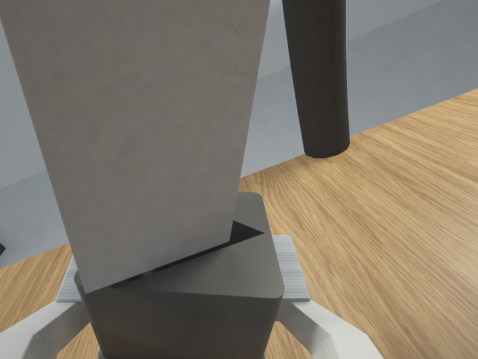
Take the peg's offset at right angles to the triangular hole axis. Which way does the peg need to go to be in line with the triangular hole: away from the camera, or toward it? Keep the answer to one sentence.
It needs to go away from the camera.
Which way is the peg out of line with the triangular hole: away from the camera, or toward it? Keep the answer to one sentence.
It is out of line toward the camera.
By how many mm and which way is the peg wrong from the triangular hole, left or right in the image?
10 mm left
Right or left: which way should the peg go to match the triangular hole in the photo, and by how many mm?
Right, 10 mm
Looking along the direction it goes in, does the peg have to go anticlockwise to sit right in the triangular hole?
No
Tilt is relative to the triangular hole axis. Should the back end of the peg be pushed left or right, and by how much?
Left, 2.2°
